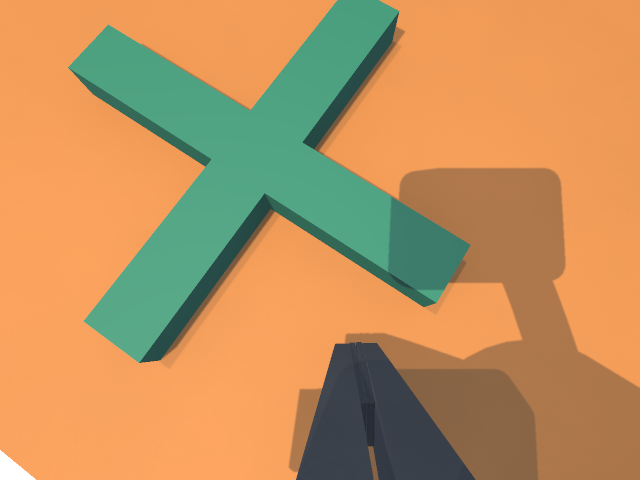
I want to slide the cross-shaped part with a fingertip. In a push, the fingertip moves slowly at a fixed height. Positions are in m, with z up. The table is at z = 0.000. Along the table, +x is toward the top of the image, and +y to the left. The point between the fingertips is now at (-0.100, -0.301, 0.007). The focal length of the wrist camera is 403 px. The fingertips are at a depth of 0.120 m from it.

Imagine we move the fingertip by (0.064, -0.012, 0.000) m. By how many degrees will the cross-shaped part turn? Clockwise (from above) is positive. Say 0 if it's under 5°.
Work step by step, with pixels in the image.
The push goes from (355, 360) to (388, 161).
In the image, it goes mostly up.
The center of mass is at (260, 161).
The push's line passes right of the center of mass.
Pushing up, right of the center of mass, turns it counterclockwise.
Answer: -28

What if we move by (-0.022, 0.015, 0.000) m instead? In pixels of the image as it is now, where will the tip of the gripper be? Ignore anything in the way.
(305, 439)

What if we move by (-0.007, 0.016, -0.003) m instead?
(301, 385)

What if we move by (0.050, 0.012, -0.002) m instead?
(314, 203)
